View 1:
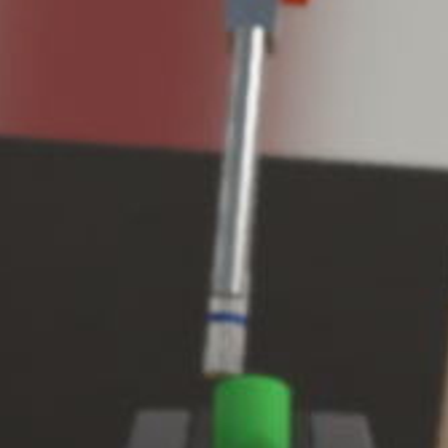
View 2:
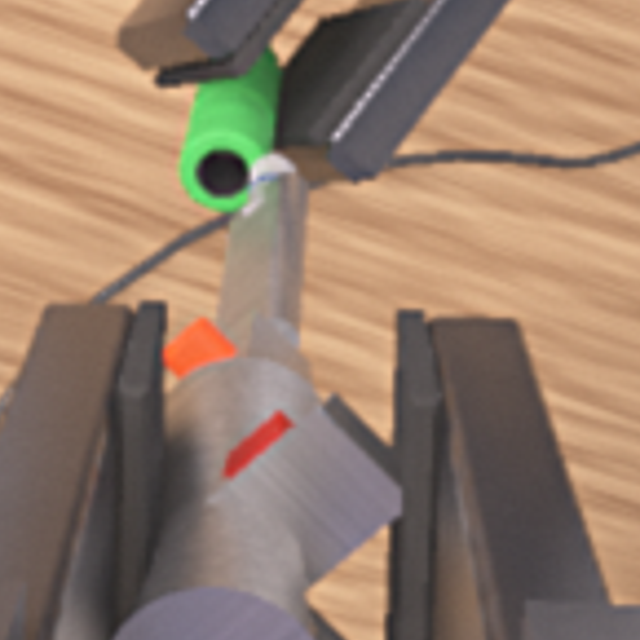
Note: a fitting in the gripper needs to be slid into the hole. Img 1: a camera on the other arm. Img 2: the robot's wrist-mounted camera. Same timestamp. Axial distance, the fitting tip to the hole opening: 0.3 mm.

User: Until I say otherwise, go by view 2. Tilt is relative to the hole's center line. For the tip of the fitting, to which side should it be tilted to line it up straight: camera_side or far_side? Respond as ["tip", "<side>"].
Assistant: ["tip", "camera_side"]
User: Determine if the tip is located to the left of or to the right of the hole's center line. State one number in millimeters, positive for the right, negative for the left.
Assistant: 4.0
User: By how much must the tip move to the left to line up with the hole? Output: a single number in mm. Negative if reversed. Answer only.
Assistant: 4.0
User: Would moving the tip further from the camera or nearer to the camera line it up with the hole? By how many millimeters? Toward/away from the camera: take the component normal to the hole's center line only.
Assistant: 0.6 mm further
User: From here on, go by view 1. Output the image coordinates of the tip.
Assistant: (221, 375)
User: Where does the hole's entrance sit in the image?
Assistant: (252, 387)
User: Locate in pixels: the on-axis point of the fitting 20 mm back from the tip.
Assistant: (238, 182)
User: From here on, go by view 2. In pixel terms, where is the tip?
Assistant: (273, 176)
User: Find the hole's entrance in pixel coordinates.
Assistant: (222, 173)
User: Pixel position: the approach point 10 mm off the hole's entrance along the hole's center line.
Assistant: (212, 228)
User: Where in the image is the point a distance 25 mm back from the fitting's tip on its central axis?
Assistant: (259, 296)
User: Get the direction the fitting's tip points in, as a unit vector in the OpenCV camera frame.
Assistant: [0.07, -0.24, 0.97]
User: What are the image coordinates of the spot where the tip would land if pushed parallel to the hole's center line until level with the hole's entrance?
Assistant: (273, 174)
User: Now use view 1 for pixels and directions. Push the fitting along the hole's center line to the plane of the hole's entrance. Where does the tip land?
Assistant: (221, 378)
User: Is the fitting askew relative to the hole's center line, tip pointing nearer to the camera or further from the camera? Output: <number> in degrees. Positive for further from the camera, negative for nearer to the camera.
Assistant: 5
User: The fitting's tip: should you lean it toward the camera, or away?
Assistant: toward
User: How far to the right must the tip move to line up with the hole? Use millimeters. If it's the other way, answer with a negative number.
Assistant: 3.0
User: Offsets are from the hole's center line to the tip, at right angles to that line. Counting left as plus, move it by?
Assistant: -3.0 mm
